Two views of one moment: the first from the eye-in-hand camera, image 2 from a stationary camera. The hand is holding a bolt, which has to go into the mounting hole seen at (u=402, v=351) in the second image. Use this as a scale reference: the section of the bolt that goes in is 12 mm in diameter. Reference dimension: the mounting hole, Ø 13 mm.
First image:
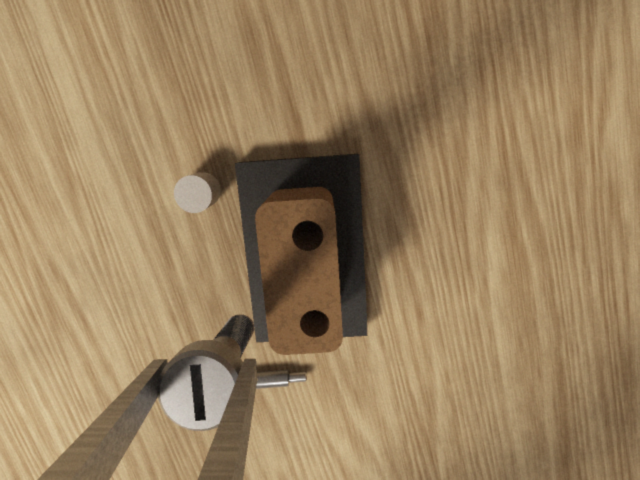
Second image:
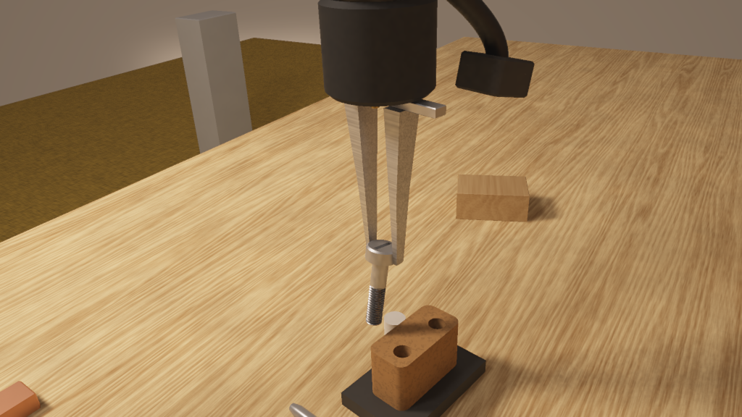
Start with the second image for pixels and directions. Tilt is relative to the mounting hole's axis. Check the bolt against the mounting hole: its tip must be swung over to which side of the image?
Right

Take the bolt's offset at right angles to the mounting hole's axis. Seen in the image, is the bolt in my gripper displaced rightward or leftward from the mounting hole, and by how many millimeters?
Leftward, 19.9 mm

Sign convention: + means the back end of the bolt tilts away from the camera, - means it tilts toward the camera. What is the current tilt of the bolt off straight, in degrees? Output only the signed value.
+6.4

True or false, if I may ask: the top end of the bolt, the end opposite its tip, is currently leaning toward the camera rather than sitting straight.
False

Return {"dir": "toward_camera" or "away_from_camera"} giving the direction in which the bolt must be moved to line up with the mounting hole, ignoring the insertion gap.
{"dir": "toward_camera"}
